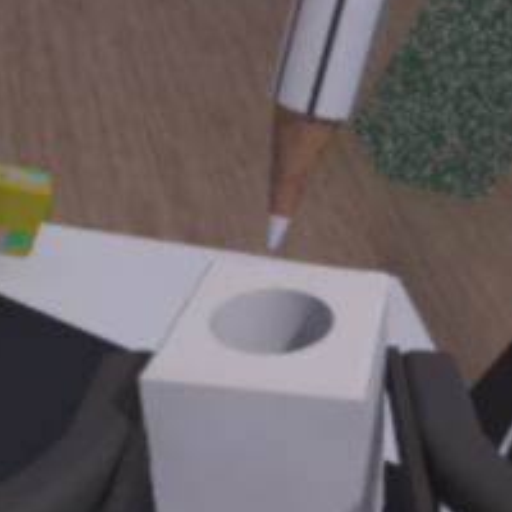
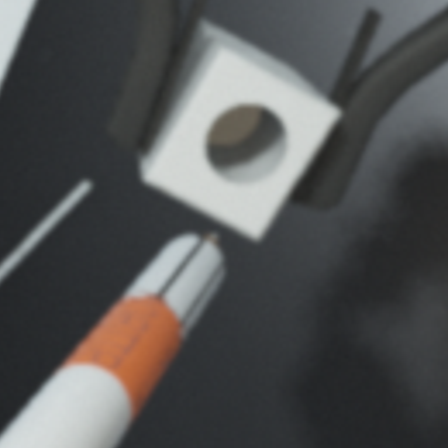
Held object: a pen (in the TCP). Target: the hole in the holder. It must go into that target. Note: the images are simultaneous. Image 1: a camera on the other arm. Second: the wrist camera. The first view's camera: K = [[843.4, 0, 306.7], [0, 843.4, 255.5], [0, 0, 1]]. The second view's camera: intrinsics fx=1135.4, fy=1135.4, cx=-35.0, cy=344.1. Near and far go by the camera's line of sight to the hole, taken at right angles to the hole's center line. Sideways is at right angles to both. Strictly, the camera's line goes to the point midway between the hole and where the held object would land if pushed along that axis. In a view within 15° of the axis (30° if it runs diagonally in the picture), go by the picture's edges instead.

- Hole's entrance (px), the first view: [271, 319]
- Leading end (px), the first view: [271, 247]
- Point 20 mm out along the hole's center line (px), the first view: [264, 153]
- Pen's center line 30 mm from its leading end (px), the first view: [333, 20]
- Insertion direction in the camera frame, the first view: [0.02, 0.89, 0.46]
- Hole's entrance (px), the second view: [246, 144]
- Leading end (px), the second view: [214, 237]
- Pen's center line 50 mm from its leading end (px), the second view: [147, 326]
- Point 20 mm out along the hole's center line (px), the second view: [262, 170]
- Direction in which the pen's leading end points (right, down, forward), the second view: [0.38, -0.33, 0.86]
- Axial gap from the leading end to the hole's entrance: 1 mm
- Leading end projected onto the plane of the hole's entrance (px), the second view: [213, 236]
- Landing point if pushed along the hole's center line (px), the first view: [271, 250]
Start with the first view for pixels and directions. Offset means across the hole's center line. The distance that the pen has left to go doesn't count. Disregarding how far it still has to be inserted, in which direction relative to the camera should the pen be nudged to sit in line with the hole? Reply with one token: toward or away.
toward
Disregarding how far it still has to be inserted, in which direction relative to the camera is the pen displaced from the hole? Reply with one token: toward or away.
away
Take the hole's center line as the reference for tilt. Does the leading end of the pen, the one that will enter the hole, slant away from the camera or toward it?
toward
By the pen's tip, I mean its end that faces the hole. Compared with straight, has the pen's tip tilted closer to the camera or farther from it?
Closer to the camera.
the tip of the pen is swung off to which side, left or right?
left
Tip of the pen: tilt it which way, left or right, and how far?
16° to the right
